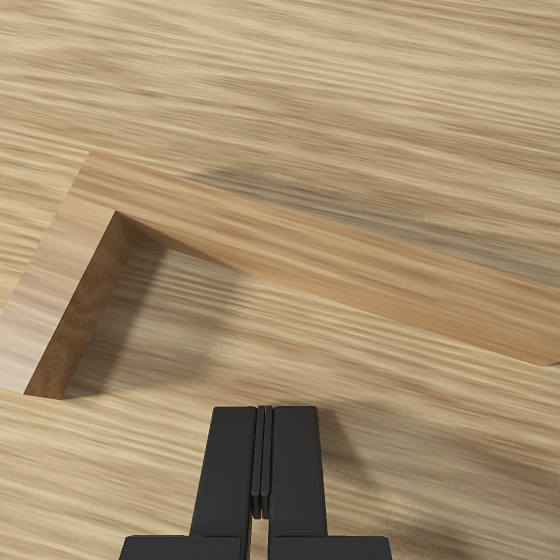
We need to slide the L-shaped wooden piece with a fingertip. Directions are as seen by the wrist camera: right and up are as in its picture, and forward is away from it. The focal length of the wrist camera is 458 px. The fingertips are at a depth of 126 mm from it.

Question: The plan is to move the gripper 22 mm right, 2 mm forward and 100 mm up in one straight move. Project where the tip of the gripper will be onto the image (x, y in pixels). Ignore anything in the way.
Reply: (343, 58)

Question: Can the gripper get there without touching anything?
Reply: No
